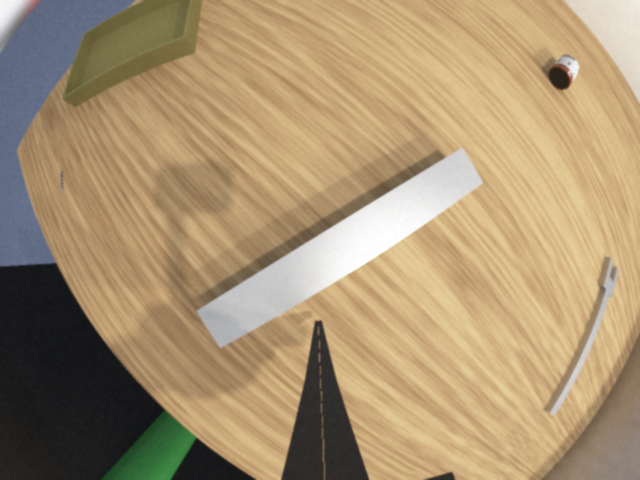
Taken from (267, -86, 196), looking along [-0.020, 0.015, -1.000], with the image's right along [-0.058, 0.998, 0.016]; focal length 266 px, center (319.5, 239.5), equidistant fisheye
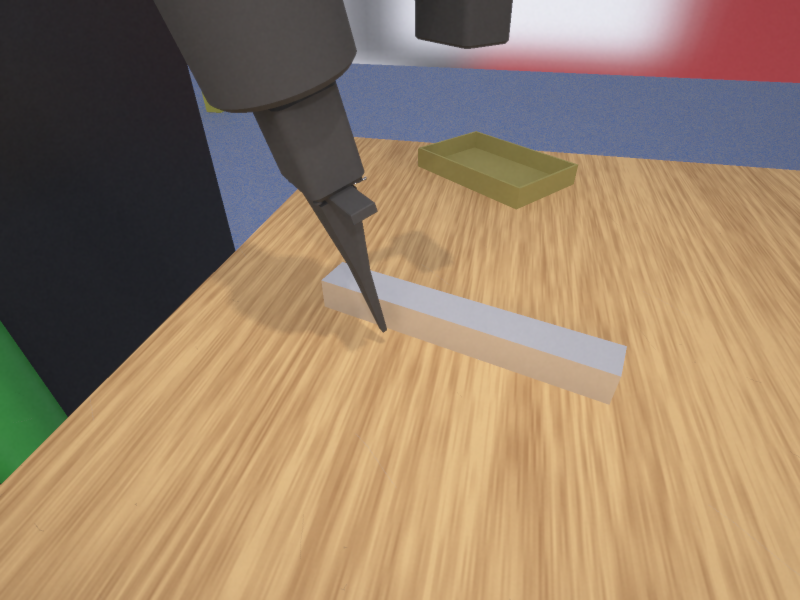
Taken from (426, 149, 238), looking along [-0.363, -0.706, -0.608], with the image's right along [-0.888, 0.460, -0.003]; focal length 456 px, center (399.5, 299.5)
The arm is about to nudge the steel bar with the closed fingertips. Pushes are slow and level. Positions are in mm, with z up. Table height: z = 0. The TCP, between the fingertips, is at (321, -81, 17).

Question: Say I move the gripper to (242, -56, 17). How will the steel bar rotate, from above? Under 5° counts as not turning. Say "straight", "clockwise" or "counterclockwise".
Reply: straight

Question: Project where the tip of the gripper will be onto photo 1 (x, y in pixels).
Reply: (361, 211)

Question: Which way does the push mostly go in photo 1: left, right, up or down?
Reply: up

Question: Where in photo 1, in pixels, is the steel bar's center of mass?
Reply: (346, 244)

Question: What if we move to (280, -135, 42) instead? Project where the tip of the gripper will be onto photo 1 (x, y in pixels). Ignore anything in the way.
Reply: (233, 261)
